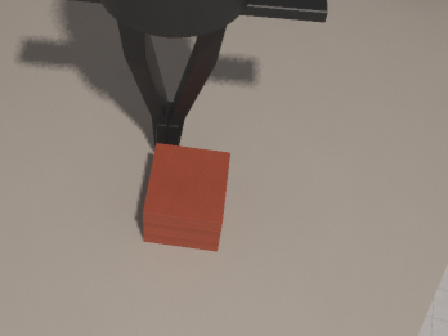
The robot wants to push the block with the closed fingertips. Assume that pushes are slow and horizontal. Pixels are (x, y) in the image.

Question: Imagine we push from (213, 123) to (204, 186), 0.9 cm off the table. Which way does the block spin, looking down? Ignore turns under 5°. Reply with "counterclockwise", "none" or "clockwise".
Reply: clockwise
